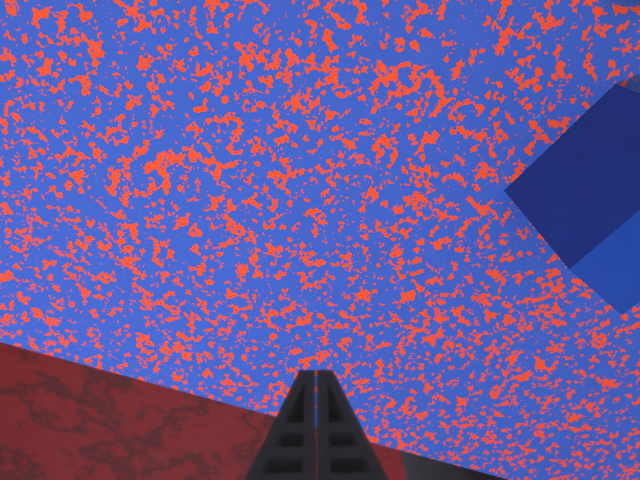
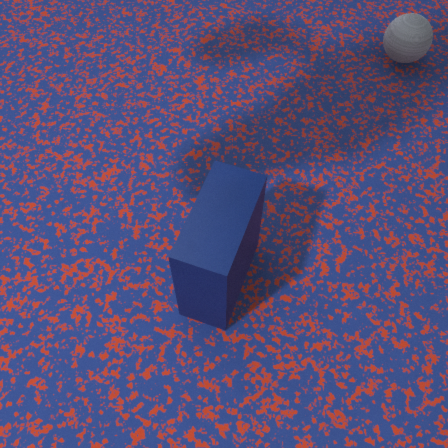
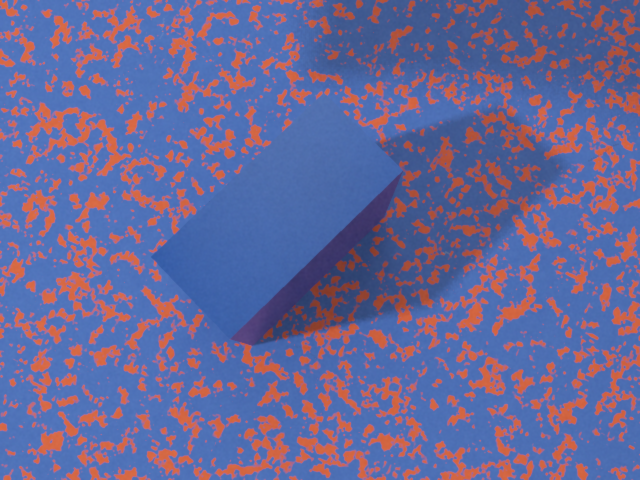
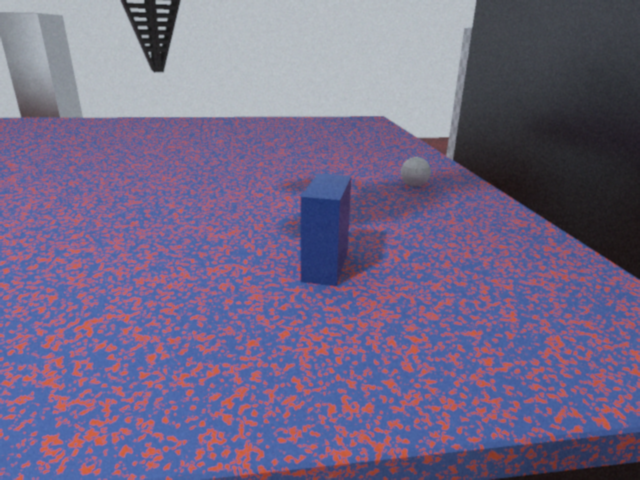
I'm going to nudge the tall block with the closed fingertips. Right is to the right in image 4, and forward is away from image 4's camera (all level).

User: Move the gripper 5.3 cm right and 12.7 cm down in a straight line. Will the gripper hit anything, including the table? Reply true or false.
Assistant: false
